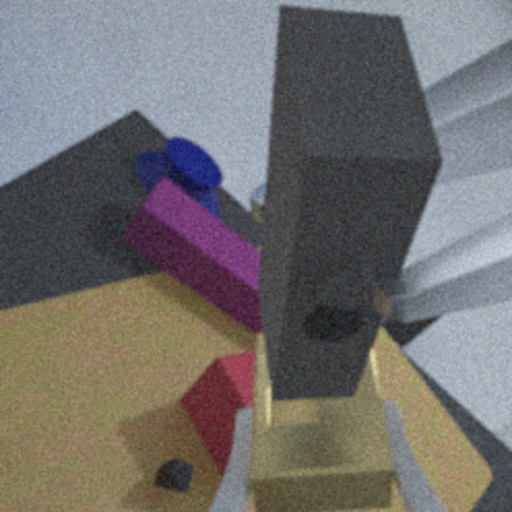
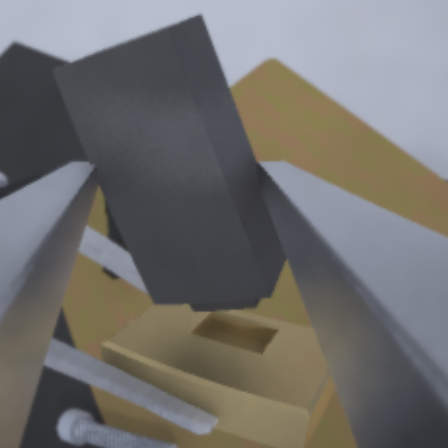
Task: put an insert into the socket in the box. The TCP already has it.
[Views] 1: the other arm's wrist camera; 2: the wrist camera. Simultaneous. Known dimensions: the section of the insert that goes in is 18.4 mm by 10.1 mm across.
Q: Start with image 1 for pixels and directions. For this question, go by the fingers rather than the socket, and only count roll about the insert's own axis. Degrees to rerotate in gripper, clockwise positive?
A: -25.8°
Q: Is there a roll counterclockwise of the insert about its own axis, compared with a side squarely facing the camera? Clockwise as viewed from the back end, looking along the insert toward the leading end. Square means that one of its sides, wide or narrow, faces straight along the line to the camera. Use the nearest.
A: yes
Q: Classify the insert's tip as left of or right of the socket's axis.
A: right
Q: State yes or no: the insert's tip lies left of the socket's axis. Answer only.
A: no
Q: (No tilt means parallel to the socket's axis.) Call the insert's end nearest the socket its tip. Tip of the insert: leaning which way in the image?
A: Left
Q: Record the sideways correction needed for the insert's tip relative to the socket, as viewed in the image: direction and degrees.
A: Right, 9.0°
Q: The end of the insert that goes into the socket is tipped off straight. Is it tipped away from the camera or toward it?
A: away
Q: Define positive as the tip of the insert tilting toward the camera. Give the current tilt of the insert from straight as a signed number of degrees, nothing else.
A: -18.9
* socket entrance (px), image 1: (293, 395)
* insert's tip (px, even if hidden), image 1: (301, 357)
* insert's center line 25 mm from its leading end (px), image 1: (314, 292)
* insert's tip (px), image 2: (231, 299)
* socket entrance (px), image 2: (234, 330)
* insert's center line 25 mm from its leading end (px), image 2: (198, 222)
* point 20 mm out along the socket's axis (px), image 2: (238, 271)
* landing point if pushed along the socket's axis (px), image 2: (228, 335)
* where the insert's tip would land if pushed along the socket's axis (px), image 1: (304, 395)
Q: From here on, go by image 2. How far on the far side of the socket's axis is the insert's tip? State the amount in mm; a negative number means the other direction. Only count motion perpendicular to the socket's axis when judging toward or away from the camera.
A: -2.6
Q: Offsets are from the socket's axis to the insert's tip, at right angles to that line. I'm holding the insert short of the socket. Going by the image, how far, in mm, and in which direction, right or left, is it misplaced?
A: 1.5 mm, left
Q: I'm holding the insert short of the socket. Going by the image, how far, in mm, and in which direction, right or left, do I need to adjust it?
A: 1.5 mm, right
